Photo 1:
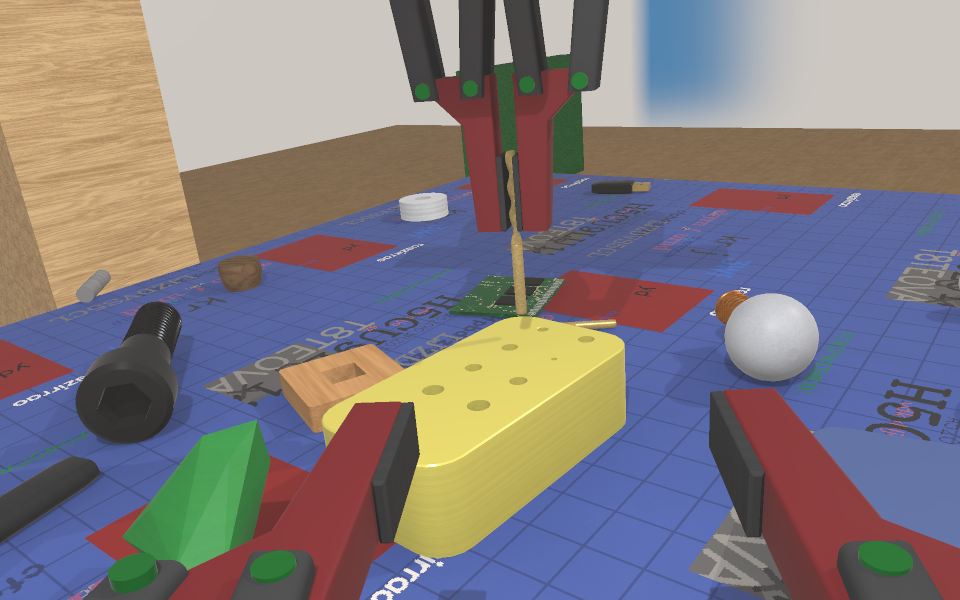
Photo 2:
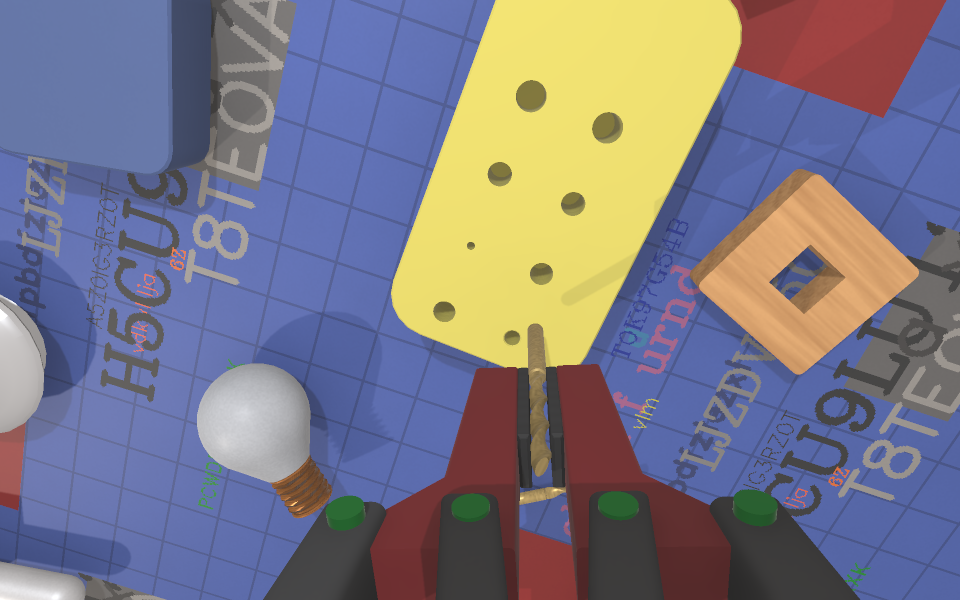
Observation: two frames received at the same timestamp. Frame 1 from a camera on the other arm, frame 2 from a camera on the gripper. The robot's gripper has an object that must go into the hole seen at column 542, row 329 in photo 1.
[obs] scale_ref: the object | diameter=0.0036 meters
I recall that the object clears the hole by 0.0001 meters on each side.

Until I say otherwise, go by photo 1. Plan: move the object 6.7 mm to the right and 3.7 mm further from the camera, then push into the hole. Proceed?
Yes. It's already straight, so go ahead.
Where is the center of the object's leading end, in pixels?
(521, 313)
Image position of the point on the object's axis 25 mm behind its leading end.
(516, 240)
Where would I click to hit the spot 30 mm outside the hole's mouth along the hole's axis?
(537, 244)
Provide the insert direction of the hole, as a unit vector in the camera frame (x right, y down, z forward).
[0.09, 0.93, 0.36]
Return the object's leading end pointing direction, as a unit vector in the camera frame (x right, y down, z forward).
[0.09, 0.93, 0.36]
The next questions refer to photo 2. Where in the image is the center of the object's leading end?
(535, 330)
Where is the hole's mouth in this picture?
(512, 338)
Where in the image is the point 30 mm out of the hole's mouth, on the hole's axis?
(509, 397)
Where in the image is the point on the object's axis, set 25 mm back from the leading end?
(537, 379)
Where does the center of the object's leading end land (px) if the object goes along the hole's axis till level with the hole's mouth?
(534, 317)
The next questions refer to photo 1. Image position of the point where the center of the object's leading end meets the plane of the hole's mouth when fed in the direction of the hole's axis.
(523, 334)
